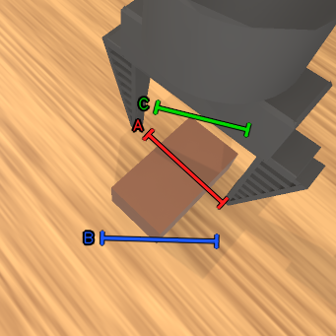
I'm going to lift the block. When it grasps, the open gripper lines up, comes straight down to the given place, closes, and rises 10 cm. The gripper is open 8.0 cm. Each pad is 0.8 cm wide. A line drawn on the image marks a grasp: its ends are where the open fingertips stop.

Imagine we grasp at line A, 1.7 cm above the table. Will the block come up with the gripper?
Yes.
